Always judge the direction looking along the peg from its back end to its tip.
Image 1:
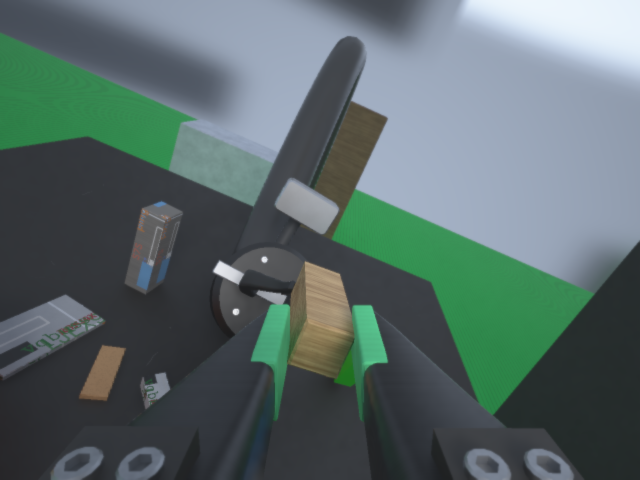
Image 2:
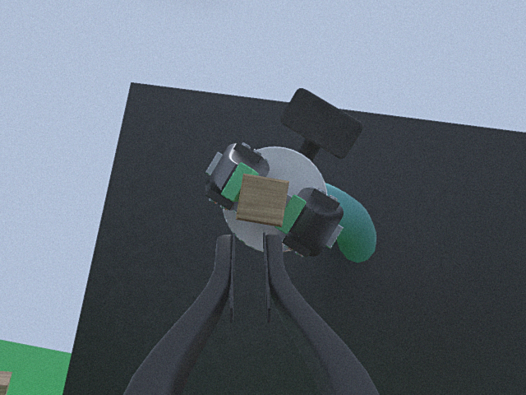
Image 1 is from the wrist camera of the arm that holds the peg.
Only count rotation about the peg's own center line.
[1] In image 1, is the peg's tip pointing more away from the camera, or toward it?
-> away

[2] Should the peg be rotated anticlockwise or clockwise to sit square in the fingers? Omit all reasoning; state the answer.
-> anticlockwise
